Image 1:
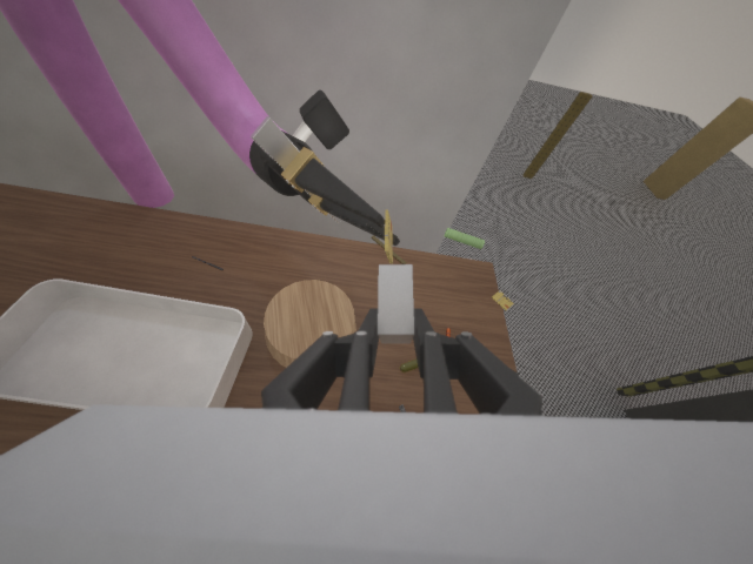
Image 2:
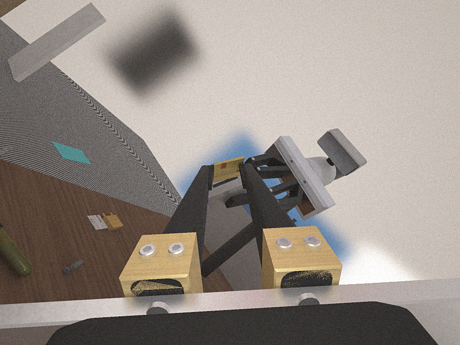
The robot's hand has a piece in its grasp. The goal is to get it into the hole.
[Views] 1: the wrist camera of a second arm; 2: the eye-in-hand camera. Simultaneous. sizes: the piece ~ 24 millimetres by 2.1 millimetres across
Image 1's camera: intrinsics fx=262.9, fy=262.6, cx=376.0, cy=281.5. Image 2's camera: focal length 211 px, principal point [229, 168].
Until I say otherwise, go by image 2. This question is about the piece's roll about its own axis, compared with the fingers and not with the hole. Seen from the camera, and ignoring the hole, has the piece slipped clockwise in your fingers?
No
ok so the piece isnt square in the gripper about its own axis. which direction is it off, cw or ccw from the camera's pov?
ccw
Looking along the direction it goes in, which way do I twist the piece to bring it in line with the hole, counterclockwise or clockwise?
Twist it 7° counterclockwise.
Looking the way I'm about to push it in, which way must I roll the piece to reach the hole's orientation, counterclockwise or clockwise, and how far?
Counterclockwise, 7°.
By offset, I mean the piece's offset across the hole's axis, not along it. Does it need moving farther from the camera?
Yes.
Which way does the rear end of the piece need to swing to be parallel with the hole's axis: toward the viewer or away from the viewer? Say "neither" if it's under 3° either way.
neither
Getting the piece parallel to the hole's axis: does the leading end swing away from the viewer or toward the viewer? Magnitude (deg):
Away, 1°
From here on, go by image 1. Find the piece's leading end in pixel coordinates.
[389, 258]
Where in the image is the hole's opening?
[393, 276]
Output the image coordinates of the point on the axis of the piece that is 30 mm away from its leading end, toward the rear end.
[388, 220]
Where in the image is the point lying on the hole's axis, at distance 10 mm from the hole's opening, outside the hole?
[393, 263]
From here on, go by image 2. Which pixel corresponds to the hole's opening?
[225, 181]
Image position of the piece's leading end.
[226, 178]
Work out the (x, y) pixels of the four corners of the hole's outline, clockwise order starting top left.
[212, 184], [236, 175], [237, 177], [213, 187]
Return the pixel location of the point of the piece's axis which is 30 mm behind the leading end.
[229, 161]
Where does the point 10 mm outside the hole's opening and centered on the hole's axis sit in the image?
[225, 177]
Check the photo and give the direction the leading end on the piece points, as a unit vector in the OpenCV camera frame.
[-0.08, 0.45, 0.89]
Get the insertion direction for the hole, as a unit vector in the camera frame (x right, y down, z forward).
[-0.03, 0.43, 0.90]
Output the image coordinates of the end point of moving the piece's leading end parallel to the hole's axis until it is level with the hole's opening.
[226, 184]
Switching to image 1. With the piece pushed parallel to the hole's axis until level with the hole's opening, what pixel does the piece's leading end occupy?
[389, 276]
